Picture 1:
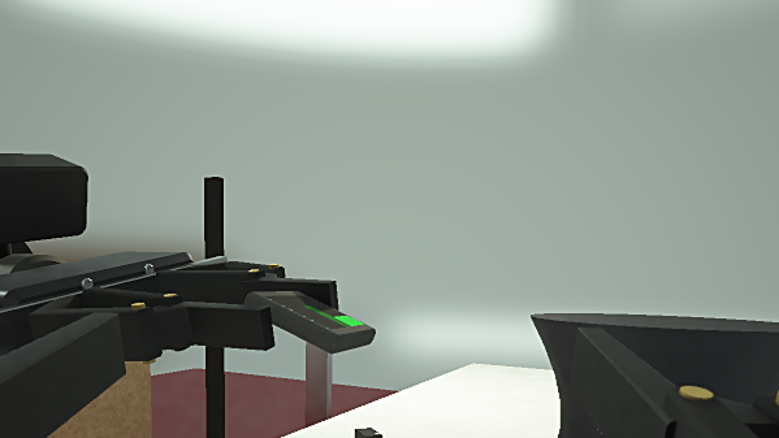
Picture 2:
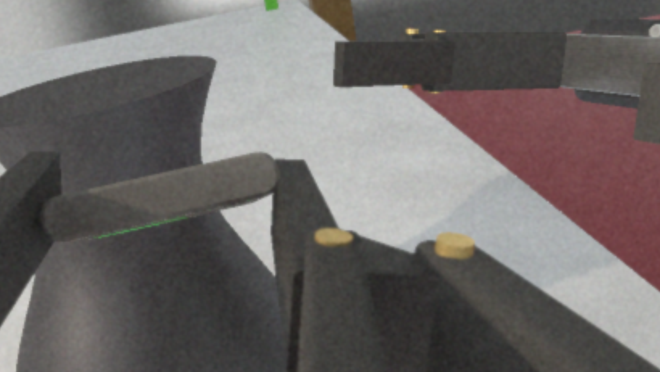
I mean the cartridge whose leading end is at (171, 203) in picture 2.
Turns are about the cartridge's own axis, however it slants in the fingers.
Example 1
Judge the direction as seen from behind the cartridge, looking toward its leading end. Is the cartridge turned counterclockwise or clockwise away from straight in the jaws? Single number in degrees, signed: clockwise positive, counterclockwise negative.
-15

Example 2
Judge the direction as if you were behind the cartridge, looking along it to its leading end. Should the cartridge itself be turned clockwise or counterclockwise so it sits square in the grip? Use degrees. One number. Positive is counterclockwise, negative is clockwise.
-15

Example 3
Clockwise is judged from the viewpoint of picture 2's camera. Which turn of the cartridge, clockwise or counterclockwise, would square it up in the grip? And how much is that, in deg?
clockwise, 15°
